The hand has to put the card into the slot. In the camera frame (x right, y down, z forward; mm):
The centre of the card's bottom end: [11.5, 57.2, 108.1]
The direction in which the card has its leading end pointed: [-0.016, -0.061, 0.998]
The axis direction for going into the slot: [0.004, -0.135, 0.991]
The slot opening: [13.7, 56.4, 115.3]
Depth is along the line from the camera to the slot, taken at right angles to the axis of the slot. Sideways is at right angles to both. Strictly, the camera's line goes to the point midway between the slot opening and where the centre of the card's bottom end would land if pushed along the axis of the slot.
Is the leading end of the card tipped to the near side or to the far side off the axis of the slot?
Far side

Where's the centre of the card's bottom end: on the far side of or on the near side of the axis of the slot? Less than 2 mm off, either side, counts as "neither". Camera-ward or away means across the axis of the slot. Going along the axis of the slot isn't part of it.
neither

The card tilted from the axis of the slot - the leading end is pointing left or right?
Left
